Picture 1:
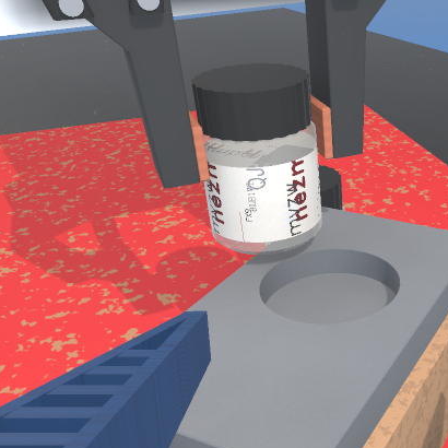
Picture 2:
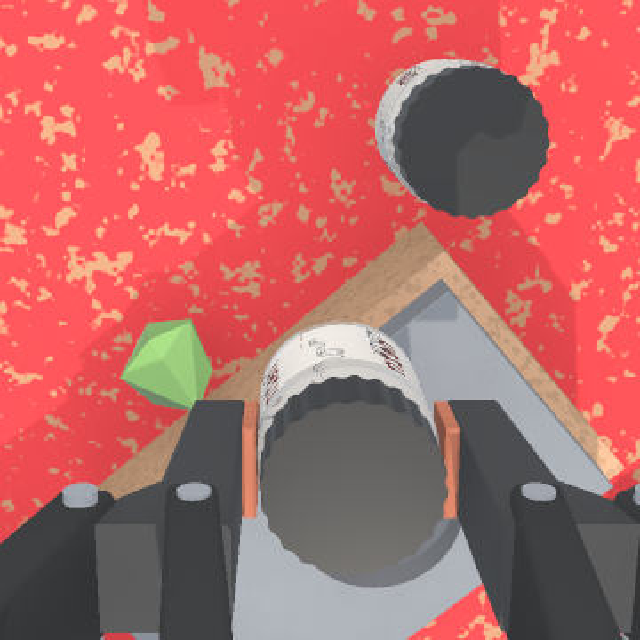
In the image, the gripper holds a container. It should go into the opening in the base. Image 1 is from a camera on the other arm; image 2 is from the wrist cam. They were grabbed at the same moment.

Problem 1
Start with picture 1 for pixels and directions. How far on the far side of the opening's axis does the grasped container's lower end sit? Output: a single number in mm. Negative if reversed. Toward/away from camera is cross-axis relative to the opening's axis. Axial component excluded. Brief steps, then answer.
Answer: Picture 1: leading end at [268, 231], opening at [330, 283]
Picture 2: leading end at [338, 393], opening at [375, 508]
Let g be the gap along the axis, d the offset away from picture 1's camera, and s the offset to the right in picture 1
s ≈ -15.5 mm
In picture 1 it looks 16.0 mm out along the axis: 0.85 g + 0.53 d + 0.03 s = 16.0
In picture 2 it looks -23.2 mm out along the axis: 0.45 g - 0.79 d + 0.41 s = -23.2
Solving: g = 4.5 mm, d = 23.9 mm
So: 23.9
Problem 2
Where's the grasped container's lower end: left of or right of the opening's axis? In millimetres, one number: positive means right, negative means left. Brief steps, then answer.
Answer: Leading end at [268, 231], opening at [330, 283]
Gap along the axis ≈ 4.6 mm
Pushed straight in, it lands at [270, 245]
Its miss has a component of 56.4 px left
Scale that way ≈ 3.64 px/mm
Offset = 56.4 / 3.64 = 15.5 mm
So: -15.5
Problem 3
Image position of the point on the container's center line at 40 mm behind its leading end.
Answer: [252, 93]
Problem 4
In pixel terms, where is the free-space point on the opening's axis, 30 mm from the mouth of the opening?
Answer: [323, 177]
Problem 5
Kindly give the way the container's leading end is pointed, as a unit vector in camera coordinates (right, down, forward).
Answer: [0.01, 0.87, 0.49]
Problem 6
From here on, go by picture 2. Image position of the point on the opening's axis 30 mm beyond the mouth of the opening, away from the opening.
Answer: [390, 583]
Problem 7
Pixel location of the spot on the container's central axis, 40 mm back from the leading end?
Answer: [352, 478]
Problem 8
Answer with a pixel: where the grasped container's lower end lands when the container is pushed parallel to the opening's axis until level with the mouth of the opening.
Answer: [337, 385]
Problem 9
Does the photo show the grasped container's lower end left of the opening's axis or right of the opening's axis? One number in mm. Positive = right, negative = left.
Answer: -3.2
